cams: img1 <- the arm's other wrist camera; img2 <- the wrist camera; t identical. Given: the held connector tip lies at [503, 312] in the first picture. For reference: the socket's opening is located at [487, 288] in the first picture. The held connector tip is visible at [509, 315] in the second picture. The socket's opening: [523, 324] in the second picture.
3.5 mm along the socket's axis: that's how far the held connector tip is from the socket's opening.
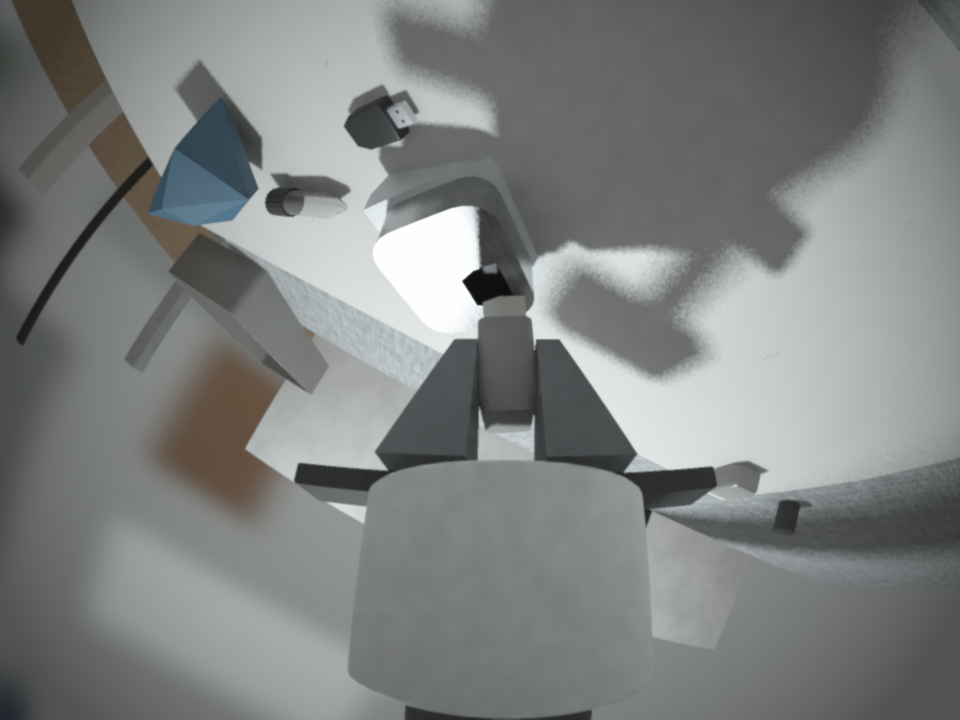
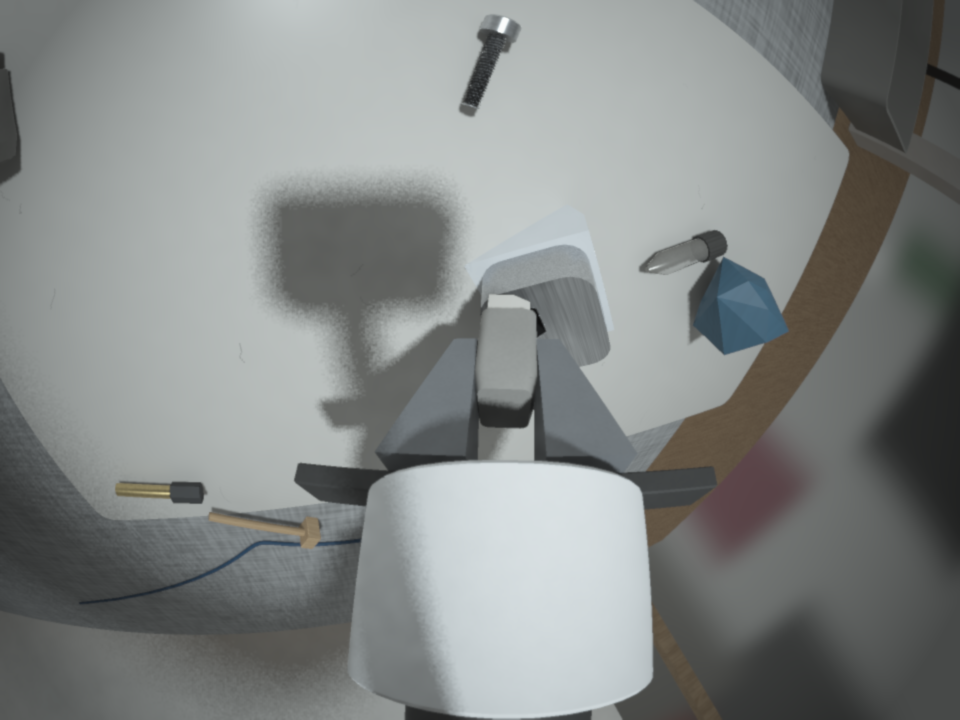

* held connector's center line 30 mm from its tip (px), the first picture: [507, 393]
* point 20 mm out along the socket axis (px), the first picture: [486, 335]
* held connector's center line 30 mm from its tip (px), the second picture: [505, 383]
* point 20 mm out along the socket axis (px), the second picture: [524, 369]
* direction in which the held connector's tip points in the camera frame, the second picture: [0.09, -0.73, 0.67]
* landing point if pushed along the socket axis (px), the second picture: [509, 308]
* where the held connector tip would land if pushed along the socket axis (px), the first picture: [503, 305]
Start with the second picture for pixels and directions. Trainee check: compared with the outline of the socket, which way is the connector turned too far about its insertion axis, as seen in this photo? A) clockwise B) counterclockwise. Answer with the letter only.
A
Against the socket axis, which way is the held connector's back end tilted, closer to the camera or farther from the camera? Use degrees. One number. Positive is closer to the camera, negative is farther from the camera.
+5
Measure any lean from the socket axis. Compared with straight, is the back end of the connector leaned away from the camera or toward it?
Toward the camera
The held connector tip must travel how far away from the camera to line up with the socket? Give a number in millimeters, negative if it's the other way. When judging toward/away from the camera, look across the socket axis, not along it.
+8.4
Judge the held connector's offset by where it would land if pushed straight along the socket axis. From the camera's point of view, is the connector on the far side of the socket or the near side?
The near side
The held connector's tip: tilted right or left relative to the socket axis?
right
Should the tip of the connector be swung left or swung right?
It should be swung left.
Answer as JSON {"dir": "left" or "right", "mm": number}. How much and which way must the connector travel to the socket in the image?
{"dir": "right", "mm": 4.9}
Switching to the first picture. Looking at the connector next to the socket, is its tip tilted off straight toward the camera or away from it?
Its tip is tilted off toward the camera.
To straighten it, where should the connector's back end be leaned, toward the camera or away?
It should be leaned toward the camera.
